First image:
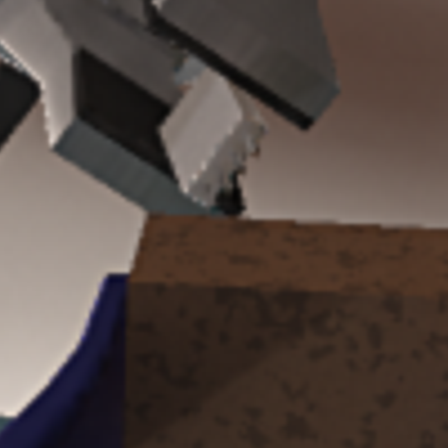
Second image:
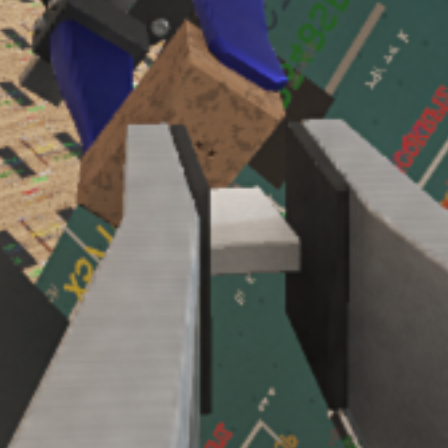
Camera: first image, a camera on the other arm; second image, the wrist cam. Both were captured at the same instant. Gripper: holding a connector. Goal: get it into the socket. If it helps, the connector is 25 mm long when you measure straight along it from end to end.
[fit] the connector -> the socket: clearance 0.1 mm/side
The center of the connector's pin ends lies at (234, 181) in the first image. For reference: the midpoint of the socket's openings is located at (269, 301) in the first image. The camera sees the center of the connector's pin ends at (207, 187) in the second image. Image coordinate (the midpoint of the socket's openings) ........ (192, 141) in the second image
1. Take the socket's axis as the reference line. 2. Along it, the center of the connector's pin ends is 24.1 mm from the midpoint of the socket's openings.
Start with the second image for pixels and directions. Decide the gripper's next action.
Swing the connector's back end 9° left and 11° away from the camera, pivoting on its leading end. Roll it 35° clockwise, as seen from its back end. Shift the connector 1.5 mm left and 5.3 mm away from the camera. Then push it straight in.
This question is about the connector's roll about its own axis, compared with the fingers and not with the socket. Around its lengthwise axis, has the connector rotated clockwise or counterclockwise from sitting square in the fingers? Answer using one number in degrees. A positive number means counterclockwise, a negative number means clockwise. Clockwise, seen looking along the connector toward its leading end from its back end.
0
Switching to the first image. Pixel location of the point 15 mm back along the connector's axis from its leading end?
(212, 131)
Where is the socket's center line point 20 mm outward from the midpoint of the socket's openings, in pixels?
(278, 218)
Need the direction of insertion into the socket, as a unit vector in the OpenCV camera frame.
[0.00, 0.25, -0.97]
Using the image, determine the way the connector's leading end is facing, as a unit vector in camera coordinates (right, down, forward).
[0.24, 0.27, -0.93]
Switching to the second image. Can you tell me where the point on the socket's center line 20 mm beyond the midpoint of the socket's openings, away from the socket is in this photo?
(198, 207)
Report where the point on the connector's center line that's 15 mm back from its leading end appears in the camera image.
(230, 226)
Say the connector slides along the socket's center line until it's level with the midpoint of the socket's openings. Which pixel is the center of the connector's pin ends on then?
(198, 110)
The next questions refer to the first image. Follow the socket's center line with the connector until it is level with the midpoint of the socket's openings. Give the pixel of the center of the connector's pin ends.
(218, 276)
